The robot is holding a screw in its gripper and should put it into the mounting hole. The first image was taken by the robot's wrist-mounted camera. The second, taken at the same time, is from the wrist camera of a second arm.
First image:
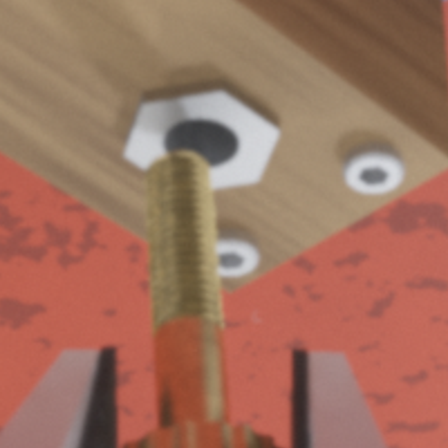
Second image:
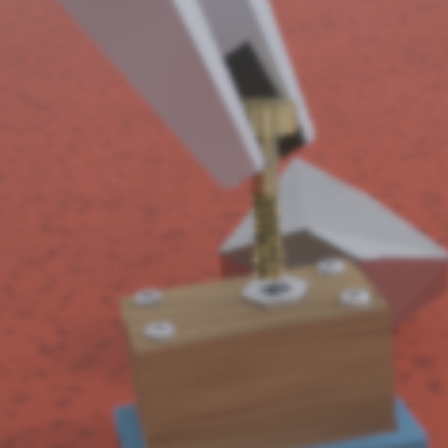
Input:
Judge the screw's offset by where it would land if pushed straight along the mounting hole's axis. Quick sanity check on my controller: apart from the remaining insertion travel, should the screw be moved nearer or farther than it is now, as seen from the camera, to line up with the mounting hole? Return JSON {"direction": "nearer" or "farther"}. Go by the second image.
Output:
{"direction": "farther"}

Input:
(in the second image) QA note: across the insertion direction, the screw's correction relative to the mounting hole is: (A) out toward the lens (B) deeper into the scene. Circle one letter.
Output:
B

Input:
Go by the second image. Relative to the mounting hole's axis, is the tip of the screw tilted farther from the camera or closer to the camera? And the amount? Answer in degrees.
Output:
closer, 5°

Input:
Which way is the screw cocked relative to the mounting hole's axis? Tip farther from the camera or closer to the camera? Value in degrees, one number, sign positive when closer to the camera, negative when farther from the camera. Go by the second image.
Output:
5

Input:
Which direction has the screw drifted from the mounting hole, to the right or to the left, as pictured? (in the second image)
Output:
It has drifted to the left.

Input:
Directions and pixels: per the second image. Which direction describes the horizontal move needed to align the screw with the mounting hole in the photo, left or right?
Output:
Right

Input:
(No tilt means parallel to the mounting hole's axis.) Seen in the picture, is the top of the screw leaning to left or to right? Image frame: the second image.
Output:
right

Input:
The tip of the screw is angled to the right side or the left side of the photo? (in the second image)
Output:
It is angled to the left side.

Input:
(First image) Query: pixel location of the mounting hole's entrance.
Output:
x=201, y=143

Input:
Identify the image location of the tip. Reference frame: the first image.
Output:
x=177, y=171

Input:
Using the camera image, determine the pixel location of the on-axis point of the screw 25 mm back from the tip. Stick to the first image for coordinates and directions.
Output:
x=193, y=413

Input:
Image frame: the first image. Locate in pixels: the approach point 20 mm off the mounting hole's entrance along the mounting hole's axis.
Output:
x=191, y=328

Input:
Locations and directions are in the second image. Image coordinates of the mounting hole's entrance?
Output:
x=275, y=288

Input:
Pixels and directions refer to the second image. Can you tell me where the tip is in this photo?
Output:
x=269, y=277

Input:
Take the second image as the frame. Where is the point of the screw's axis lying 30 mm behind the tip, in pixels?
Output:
x=262, y=131

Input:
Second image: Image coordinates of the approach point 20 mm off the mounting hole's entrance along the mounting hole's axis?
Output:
x=266, y=196

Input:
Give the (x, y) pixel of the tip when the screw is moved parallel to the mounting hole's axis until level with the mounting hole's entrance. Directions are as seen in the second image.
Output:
x=270, y=292

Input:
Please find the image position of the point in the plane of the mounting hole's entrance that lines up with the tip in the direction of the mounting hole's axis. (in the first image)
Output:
x=179, y=143

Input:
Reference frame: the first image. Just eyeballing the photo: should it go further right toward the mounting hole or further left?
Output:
It should go further right.
